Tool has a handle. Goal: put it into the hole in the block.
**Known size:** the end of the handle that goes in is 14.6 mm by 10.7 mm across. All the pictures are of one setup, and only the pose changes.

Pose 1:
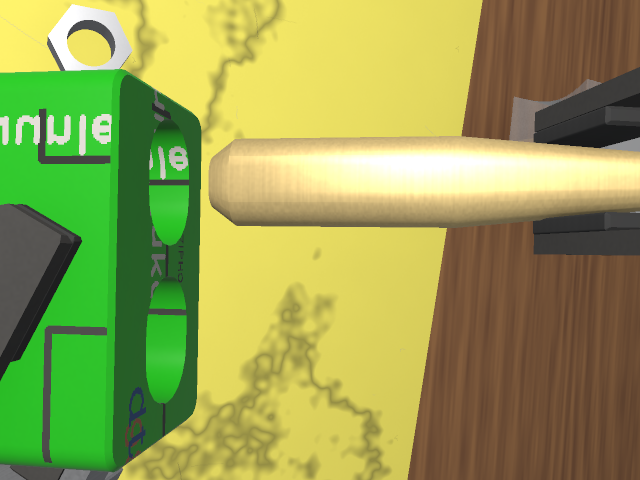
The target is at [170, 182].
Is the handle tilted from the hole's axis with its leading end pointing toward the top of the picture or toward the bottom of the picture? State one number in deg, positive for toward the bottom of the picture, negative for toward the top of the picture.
0
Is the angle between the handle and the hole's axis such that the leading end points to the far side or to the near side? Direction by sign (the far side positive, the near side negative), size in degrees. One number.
0
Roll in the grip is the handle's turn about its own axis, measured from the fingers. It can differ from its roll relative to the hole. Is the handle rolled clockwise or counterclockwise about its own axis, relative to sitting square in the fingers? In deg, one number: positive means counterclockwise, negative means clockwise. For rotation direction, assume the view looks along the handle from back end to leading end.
0
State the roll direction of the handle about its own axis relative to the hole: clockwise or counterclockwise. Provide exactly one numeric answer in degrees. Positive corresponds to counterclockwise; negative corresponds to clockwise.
0
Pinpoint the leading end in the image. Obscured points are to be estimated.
[214, 182]
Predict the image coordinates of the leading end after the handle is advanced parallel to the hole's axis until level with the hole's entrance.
[170, 182]

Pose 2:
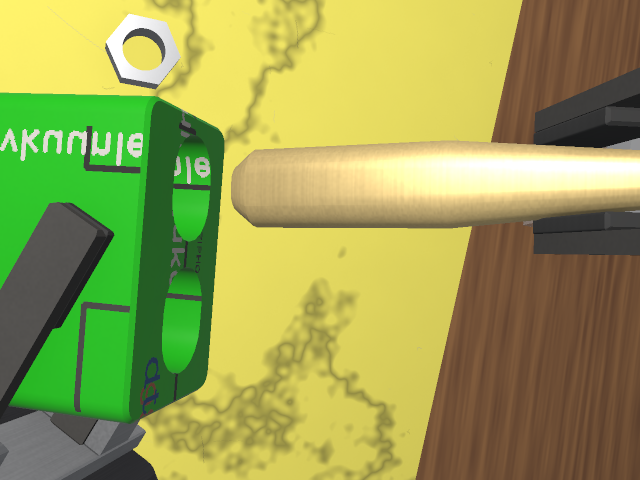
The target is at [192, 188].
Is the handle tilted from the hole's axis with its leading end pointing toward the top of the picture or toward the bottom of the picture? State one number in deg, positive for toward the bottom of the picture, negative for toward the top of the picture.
+4
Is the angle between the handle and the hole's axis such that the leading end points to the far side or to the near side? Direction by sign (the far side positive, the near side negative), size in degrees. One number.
+9
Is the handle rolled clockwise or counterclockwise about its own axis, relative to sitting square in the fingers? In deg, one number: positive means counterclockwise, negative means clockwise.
0
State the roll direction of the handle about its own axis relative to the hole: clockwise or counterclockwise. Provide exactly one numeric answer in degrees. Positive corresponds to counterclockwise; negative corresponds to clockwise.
0
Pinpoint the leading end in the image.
[239, 189]
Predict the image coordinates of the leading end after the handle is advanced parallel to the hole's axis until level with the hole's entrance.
[181, 185]

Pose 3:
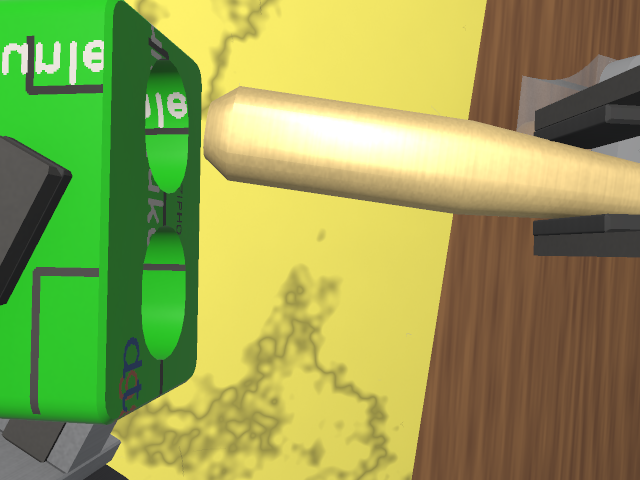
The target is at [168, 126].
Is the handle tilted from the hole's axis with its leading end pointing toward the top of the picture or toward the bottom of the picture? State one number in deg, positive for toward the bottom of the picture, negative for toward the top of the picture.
-9
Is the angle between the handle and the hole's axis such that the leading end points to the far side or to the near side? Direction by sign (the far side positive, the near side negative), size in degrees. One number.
-8
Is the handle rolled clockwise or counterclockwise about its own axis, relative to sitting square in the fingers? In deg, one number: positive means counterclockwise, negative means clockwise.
+1
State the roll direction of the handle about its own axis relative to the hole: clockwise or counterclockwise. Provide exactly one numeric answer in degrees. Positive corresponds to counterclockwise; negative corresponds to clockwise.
0
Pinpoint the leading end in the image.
[209, 129]
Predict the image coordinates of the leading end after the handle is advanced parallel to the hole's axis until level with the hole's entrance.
[161, 130]

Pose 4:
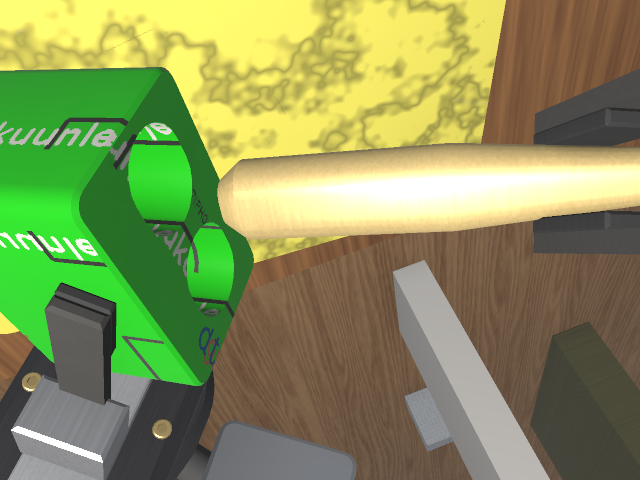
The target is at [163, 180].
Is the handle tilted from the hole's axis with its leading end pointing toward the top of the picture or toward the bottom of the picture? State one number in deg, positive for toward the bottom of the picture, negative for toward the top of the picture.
+6
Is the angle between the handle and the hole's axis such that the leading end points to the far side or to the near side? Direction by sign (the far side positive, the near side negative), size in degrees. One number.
-3
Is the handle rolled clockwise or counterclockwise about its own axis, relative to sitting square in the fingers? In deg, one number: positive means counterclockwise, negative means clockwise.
+28
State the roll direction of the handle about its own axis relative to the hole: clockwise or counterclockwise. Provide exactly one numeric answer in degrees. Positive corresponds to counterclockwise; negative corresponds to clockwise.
-24
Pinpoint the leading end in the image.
[226, 201]
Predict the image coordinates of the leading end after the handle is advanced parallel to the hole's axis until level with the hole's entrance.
[173, 198]

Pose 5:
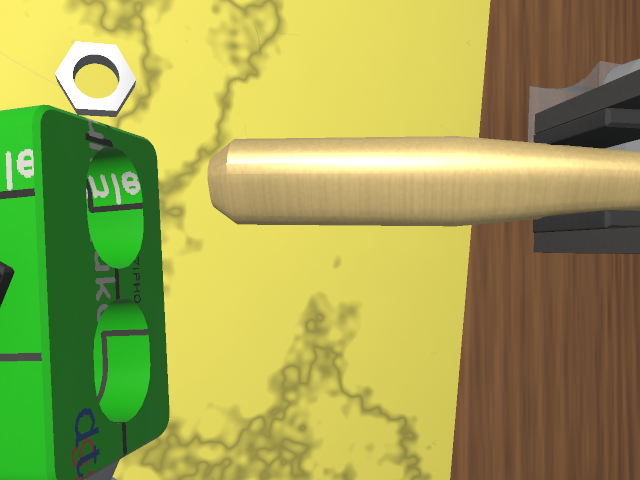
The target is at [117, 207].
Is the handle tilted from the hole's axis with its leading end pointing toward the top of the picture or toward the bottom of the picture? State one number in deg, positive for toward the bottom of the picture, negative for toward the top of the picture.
-5
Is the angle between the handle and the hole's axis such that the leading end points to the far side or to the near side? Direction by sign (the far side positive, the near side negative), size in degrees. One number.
-5
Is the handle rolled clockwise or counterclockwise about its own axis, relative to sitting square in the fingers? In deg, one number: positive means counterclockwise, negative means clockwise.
+30
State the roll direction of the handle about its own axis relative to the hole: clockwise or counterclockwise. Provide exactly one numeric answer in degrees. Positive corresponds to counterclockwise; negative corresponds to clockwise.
+30
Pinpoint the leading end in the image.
[214, 182]
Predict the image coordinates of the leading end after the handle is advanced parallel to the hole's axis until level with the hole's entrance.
[115, 191]

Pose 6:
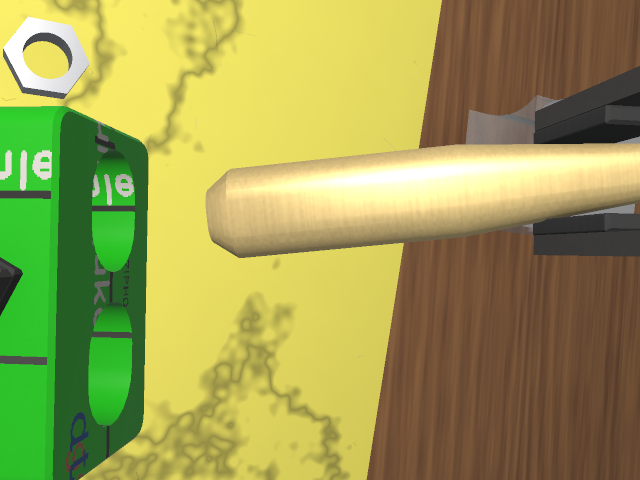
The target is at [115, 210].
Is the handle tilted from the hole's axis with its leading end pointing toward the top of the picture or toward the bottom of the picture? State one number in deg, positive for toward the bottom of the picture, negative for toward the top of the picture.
+6
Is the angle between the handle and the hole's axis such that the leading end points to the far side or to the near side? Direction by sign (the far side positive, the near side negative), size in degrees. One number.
-1
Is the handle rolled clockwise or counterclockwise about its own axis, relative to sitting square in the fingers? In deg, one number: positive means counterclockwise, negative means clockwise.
+5
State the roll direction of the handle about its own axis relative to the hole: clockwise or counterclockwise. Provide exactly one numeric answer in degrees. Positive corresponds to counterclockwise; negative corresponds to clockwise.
+5
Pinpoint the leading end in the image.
[211, 216]
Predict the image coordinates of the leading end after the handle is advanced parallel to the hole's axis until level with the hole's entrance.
[100, 215]

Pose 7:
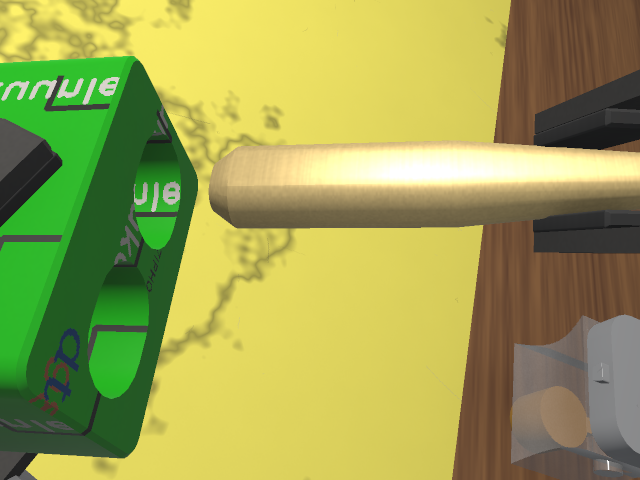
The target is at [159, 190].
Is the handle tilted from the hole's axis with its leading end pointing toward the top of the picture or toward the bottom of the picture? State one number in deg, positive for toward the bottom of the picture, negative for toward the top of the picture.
0
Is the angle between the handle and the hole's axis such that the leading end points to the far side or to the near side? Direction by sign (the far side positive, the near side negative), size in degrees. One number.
0
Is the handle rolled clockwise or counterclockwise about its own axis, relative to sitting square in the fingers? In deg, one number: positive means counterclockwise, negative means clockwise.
-31
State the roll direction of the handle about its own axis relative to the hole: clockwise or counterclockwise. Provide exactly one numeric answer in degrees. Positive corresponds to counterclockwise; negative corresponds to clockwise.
0
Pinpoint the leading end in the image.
[216, 187]
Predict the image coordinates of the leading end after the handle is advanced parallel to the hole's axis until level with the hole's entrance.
[153, 188]

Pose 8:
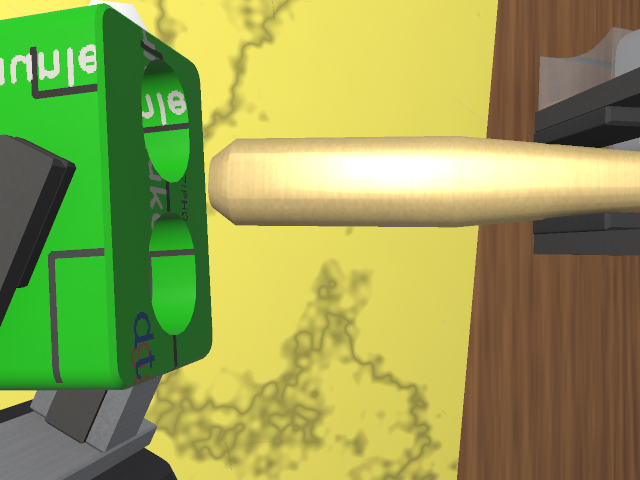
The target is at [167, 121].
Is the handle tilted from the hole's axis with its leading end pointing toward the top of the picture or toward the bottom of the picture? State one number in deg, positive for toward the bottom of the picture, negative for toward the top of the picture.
-5
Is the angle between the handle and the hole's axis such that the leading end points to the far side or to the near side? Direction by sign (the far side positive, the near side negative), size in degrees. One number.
-4
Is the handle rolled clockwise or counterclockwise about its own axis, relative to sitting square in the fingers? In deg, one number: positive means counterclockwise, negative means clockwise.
-6
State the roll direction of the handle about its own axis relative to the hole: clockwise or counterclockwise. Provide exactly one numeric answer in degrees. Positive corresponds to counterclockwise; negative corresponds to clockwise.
-6
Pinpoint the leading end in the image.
[214, 182]
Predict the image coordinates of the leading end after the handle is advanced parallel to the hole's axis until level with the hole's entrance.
[165, 186]
